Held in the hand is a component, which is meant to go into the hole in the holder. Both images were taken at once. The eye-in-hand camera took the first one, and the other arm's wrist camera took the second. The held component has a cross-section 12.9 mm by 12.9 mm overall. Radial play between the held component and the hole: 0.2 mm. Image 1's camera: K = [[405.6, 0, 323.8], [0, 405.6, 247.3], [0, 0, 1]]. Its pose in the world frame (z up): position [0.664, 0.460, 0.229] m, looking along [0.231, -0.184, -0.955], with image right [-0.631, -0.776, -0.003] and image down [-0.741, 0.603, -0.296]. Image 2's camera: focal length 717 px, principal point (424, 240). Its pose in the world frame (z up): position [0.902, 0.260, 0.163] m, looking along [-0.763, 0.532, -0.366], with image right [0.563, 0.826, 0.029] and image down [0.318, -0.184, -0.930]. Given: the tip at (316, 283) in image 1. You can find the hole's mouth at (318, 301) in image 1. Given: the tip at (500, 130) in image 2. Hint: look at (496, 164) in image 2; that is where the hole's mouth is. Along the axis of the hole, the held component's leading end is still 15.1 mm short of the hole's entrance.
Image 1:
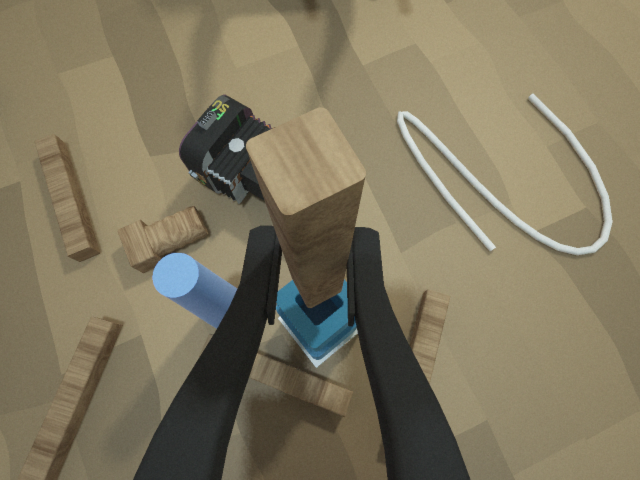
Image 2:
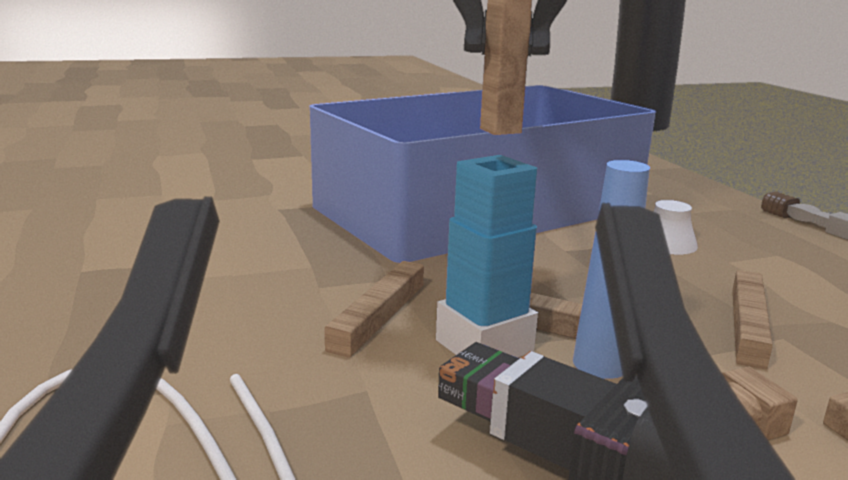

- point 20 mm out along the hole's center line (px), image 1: (318, 290)
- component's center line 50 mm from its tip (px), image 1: (312, 232)
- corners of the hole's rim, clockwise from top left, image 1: (293, 298), (321, 275), (344, 303), (316, 327)
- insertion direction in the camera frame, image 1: [0.00, 0.30, 0.96]
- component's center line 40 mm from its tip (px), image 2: (507, 25)
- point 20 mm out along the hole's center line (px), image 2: (500, 116)
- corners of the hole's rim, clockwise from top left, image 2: (474, 163), (498, 159), (519, 166), (494, 171)
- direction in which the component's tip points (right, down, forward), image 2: [-0.03, 0.93, 0.36]
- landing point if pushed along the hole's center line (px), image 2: (498, 167)
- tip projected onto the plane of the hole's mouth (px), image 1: (317, 291)
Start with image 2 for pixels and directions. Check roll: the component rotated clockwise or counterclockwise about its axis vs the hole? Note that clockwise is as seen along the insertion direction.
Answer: clockwise
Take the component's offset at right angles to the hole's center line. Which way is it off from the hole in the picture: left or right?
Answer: Right
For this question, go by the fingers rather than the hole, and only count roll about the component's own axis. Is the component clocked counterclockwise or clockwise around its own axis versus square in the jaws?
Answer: counterclockwise
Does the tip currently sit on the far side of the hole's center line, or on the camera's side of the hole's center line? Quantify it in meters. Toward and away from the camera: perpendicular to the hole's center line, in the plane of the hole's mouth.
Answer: camera's side, 0.0034 m
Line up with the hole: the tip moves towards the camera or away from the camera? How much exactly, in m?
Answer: away, 0.0034 m
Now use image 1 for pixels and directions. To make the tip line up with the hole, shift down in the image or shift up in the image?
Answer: down
